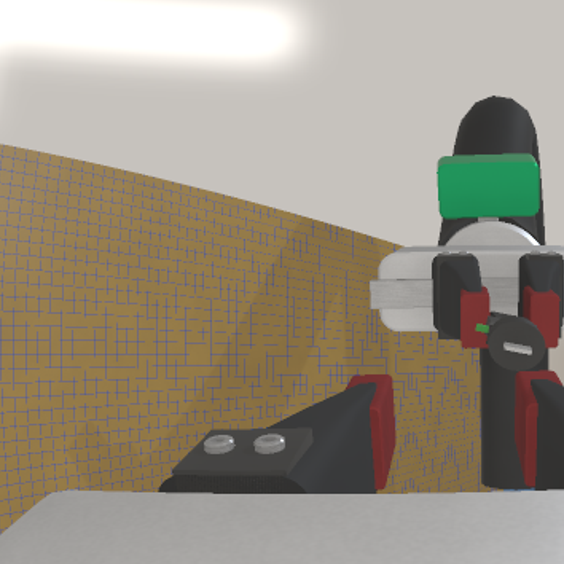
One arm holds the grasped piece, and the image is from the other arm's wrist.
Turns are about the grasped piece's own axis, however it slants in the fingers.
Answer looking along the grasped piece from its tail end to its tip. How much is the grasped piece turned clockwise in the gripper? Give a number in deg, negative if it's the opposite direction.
-11
